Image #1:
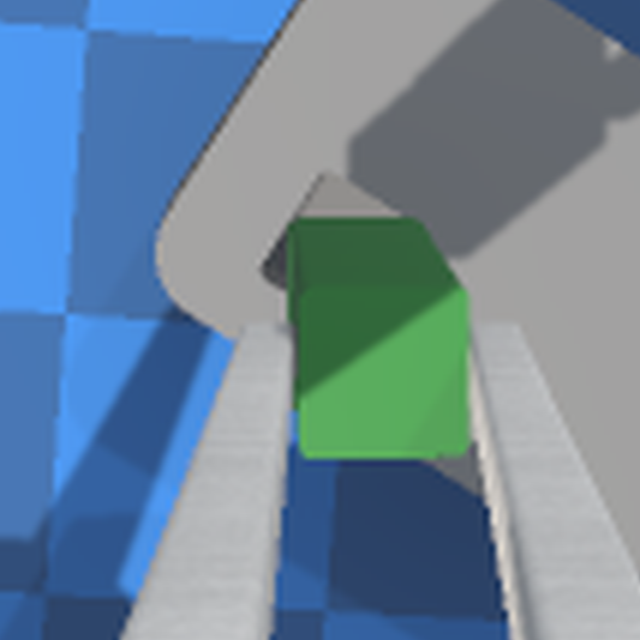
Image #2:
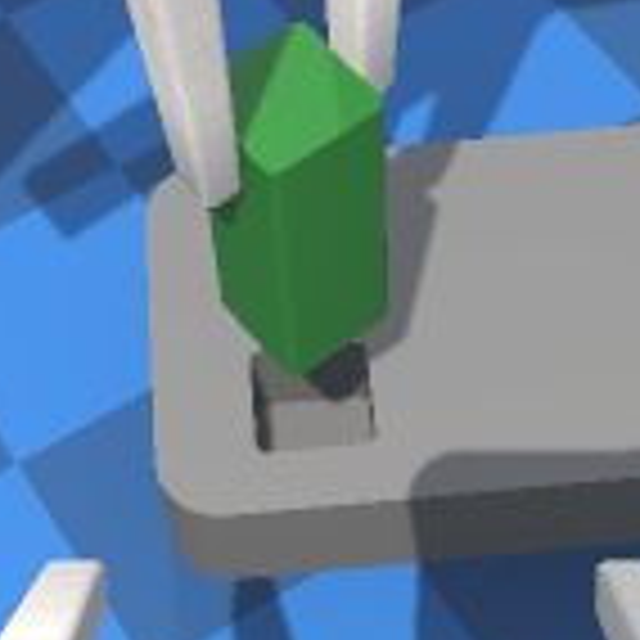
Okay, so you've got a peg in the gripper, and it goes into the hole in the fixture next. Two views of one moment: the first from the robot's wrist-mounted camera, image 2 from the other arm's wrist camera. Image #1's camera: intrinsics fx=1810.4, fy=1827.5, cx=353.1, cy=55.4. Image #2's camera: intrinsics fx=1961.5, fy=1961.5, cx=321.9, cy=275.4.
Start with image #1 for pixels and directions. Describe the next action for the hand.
Twist the peg 33 deg clockwise, as seen from its back end. Then slide it straight in.
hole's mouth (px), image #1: (343, 254)
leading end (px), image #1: (355, 287)
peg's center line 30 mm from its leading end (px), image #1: (380, 359)
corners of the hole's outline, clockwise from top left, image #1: (324, 166), (431, 234), (362, 341), (255, 274)
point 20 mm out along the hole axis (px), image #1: (355, 290)
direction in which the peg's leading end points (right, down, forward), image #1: [-0.06, -0.06, 1.00]
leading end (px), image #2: (304, 305)
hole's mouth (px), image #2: (311, 396)
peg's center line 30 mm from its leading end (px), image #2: (289, 125)
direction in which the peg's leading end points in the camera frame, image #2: [0.04, 0.56, 0.83]
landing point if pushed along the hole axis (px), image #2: (312, 395)
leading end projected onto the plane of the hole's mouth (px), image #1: (344, 254)
